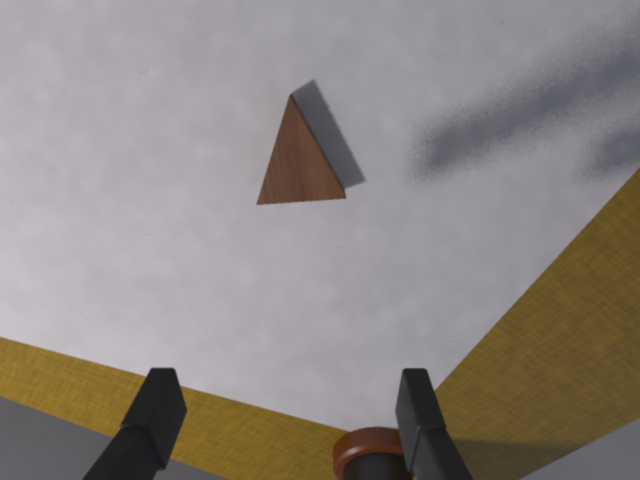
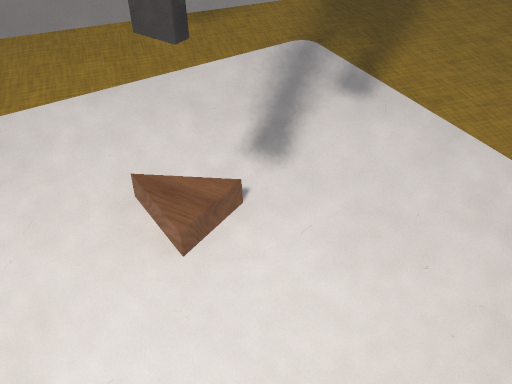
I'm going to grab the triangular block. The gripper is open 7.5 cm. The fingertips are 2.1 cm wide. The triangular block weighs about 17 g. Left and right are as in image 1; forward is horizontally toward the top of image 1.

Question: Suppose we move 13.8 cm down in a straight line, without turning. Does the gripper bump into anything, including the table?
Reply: Yes.
